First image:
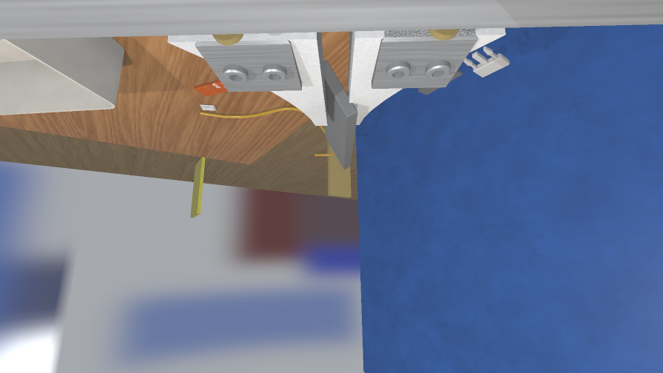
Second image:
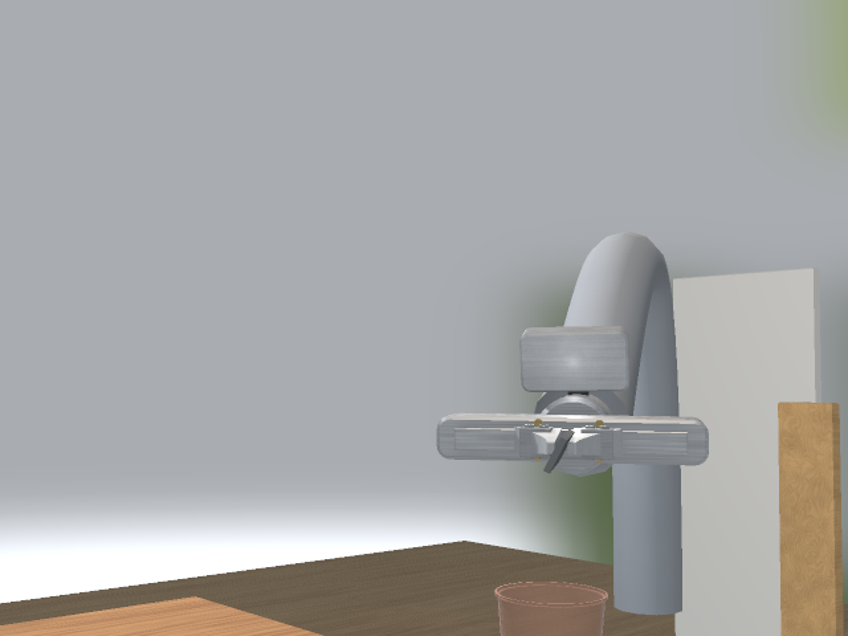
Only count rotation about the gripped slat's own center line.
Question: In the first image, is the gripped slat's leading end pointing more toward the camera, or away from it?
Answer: away
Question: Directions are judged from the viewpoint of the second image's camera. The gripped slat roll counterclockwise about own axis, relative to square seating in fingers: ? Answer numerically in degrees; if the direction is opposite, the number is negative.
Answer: -28
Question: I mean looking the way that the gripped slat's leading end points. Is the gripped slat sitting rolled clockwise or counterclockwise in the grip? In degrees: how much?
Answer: counterclockwise, 28°
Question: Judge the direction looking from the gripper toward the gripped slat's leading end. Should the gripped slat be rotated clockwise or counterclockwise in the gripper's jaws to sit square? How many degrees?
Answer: clockwise, 28°
